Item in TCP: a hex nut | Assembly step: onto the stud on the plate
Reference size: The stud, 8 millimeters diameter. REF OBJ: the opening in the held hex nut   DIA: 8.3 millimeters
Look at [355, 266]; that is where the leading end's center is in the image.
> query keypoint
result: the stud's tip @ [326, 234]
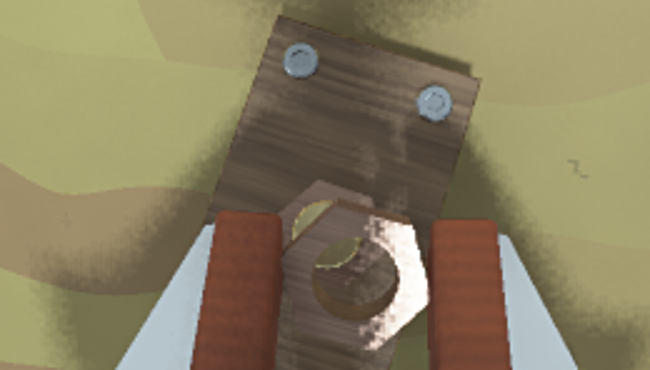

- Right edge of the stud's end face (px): [360, 234]
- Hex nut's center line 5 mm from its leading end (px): [355, 276]
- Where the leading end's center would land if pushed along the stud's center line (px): [355, 263]
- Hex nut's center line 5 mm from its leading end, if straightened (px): [356, 267]
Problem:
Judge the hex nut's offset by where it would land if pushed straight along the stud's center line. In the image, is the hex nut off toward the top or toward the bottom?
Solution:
Bottom
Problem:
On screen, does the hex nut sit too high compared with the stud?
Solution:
No
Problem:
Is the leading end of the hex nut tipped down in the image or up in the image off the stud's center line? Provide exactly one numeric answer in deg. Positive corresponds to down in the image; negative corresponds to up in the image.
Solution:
-9
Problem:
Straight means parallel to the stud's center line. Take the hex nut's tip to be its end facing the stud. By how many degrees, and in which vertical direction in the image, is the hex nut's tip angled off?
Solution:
9° up
